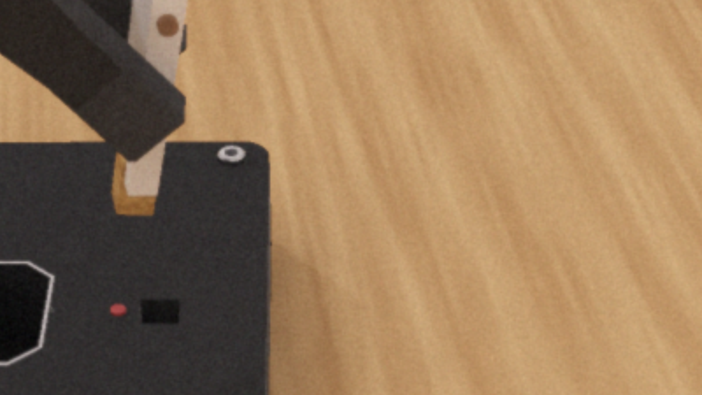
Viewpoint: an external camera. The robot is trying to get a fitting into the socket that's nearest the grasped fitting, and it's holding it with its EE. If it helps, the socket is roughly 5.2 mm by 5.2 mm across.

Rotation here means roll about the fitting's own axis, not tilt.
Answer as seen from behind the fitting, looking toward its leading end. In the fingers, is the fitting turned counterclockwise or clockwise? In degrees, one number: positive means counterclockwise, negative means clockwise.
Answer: +10
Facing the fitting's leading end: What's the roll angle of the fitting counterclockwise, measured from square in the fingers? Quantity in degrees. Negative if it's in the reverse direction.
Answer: -10
